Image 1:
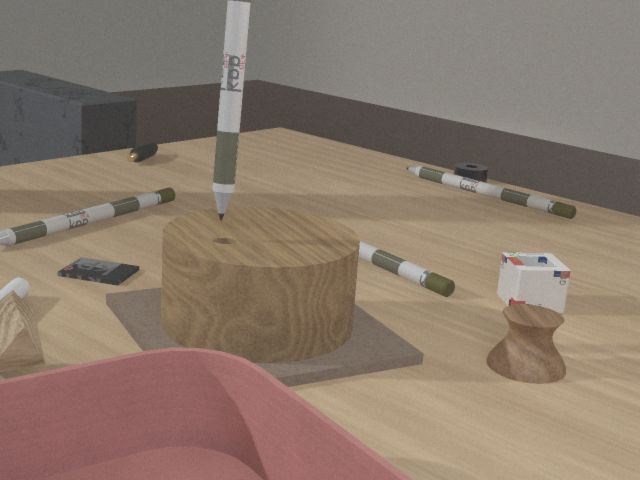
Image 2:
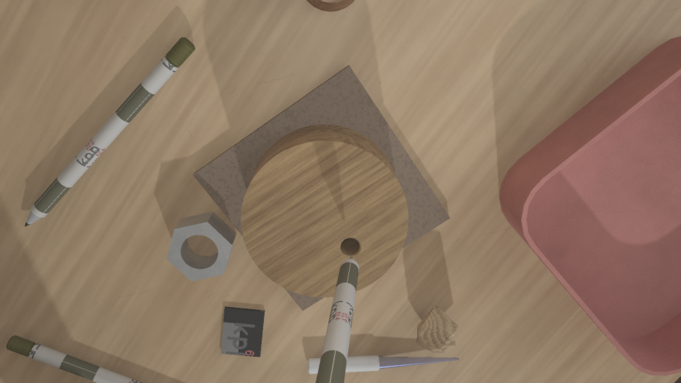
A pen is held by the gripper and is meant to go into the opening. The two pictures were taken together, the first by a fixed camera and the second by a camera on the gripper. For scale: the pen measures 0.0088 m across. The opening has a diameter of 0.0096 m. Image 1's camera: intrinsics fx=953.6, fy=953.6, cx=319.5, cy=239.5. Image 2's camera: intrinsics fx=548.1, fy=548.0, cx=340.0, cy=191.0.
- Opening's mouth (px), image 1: (224, 239)
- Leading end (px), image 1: (220, 220)
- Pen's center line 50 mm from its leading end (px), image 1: (231, 95)
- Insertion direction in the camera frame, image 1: [-0.07, 0.95, 0.30]
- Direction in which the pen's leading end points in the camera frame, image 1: [-0.10, 0.98, 0.18]
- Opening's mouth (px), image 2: (350, 247)
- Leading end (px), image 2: (351, 257)
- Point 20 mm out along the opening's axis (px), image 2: (352, 264)
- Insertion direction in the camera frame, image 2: [-0.04, -0.31, 0.95]
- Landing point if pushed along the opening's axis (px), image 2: (350, 250)
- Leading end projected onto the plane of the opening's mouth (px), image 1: (220, 239)
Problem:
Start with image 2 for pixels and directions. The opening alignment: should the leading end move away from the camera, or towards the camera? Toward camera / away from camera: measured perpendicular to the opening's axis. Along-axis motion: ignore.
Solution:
Towards
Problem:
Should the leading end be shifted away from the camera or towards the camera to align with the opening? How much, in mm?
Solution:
Towards, 2 mm
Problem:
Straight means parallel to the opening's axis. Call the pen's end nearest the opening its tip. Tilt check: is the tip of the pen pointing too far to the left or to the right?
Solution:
right
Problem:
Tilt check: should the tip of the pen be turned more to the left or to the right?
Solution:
left
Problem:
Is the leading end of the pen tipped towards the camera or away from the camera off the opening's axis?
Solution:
Away
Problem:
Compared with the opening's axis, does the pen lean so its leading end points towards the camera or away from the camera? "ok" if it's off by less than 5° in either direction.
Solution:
ok
